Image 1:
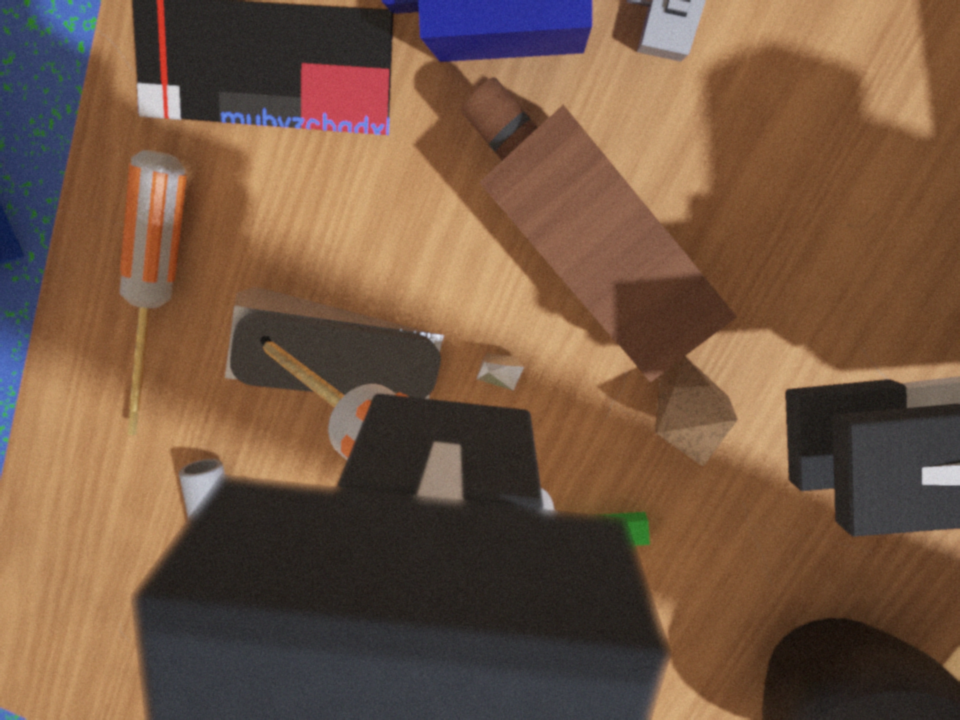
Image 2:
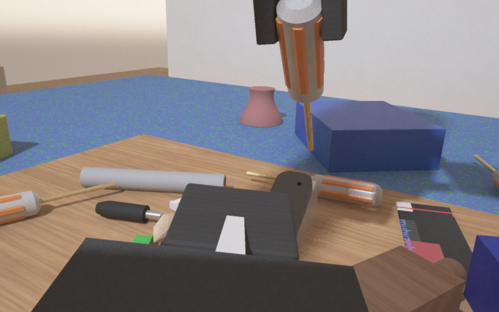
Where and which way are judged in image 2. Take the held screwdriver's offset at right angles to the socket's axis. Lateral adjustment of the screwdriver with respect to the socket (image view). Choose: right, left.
Left
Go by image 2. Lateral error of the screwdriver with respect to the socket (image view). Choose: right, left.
Right
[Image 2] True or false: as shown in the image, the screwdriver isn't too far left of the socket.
True
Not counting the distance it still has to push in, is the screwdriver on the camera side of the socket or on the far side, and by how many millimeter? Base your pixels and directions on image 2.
On the camera side, 2.2 mm.
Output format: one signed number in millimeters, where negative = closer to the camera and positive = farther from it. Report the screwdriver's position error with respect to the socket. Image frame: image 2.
-2.2
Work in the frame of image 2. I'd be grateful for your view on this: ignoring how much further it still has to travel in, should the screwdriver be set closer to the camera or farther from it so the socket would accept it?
farther
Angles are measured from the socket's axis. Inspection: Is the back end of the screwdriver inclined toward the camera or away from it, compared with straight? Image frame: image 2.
The back end is inclined 19.3° toward the camera.
